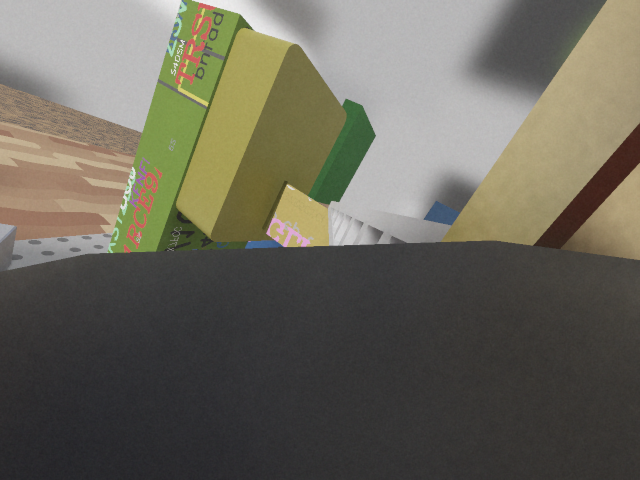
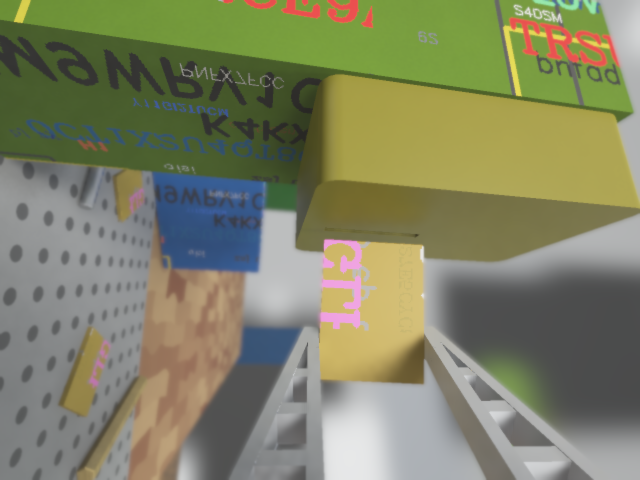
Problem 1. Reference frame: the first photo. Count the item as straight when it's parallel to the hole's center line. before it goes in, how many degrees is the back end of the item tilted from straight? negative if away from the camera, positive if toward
-6.0°
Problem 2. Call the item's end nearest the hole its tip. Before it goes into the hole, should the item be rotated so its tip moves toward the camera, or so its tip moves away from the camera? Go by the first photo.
It should be rotated so its tip moves away from the camera.
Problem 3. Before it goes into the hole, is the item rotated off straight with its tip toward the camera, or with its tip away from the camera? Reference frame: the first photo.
It's rotated with its tip toward the camera.
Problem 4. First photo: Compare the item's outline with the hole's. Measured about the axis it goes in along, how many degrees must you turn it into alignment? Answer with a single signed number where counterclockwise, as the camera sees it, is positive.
-8.1 degrees
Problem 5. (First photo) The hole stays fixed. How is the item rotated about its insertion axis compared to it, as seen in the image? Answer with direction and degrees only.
counterclockwise 8.1 degrees
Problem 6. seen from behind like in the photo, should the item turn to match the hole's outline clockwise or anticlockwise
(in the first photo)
clockwise
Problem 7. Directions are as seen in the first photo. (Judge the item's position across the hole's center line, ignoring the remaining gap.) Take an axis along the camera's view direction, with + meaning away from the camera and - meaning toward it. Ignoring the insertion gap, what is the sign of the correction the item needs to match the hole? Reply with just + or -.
+
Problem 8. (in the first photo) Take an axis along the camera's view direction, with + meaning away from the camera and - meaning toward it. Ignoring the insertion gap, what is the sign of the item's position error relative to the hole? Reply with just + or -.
-
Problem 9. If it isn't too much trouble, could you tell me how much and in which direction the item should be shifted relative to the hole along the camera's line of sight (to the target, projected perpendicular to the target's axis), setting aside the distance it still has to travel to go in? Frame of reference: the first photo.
1.0 mm away from the camera
